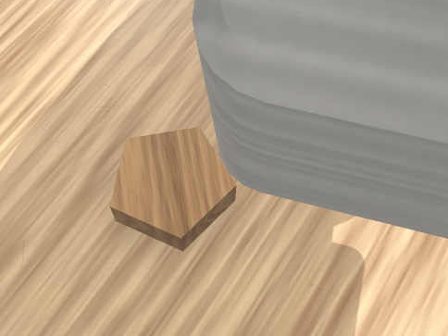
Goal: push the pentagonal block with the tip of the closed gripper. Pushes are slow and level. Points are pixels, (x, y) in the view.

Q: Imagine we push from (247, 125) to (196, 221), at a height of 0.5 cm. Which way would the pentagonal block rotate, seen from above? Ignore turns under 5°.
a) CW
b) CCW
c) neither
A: a
